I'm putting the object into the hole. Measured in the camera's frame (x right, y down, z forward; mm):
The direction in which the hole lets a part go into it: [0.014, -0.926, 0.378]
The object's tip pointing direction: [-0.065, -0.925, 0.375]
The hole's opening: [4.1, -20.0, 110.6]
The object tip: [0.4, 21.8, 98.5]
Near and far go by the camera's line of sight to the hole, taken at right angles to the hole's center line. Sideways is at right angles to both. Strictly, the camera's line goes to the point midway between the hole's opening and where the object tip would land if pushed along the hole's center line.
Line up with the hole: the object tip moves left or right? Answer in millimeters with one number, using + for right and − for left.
3.1
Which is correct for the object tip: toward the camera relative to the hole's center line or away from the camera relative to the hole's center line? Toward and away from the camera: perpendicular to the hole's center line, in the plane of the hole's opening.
Away
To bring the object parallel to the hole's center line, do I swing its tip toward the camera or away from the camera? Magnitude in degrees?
0°
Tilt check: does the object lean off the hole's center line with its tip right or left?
Left
